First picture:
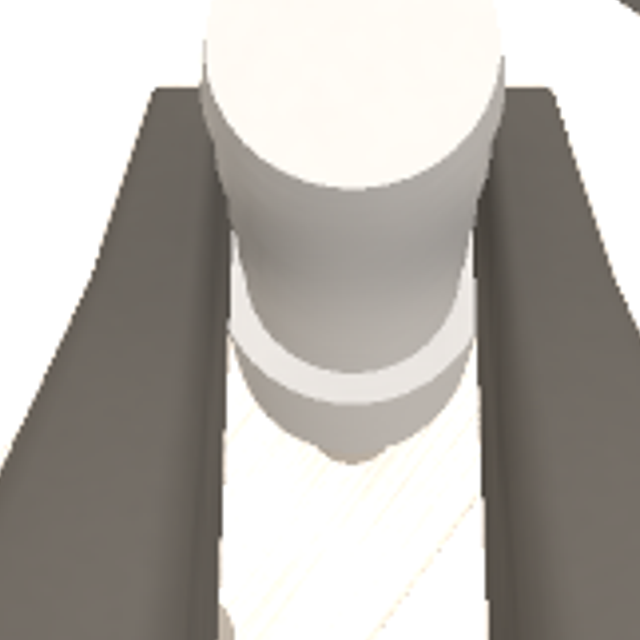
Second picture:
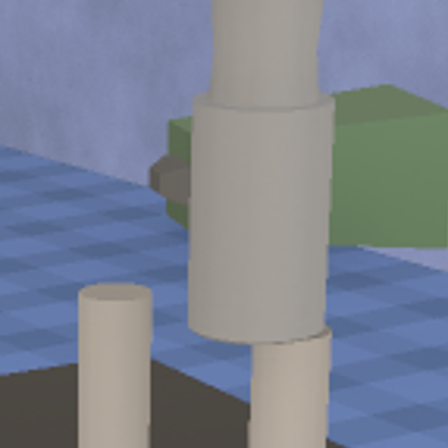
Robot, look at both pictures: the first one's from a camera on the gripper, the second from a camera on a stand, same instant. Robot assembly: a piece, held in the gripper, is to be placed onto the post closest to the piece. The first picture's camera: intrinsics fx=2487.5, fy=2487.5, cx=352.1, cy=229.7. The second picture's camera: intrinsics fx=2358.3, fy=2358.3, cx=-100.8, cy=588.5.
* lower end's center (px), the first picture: (352, 336)
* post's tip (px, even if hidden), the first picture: (351, 274)
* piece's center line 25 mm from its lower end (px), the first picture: (352, 245)
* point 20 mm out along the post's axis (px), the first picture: (351, 194)
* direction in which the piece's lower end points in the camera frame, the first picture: [0.00, 0.19, 0.98]
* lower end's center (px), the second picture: (255, 327)
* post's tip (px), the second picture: (292, 329)
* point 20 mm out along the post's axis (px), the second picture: (301, 102)
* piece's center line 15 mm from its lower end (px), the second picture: (261, 159)
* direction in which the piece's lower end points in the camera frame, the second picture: [0.02, 0.93, 0.37]
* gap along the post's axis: 0 mm
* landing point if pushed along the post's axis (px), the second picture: (255, 329)
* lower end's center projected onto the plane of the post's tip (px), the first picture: (352, 336)
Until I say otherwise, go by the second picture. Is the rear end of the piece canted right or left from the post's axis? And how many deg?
0°
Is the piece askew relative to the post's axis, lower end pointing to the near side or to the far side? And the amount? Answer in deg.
0°
